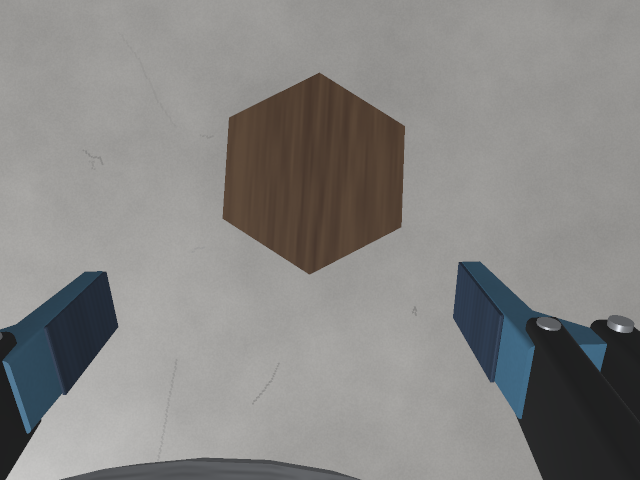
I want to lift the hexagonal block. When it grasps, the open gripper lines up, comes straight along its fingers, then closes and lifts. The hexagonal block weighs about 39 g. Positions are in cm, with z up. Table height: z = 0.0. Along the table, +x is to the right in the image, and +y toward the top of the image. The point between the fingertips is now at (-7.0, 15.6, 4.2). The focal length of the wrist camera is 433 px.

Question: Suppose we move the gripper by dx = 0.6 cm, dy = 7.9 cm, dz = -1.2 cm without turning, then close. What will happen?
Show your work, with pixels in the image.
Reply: Open fingertips: (155, 62) and (457, 55)
Their height above the table: 3.0 cm
Way in: clear.
Between the pads: nothing. They close 0.9 cm short of it.
Answer: The fingers miss it, and close on air.

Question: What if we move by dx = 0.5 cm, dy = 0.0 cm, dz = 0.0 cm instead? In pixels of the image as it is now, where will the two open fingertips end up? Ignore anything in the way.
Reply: (131, 299) and (473, 290)

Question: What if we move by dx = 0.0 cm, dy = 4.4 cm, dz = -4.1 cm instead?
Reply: (164, 183) and (420, 176)

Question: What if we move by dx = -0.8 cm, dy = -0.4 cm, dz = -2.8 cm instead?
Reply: (127, 304) and (409, 296)

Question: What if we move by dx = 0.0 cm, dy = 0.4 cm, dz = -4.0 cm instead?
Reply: (162, 282) and (423, 275)
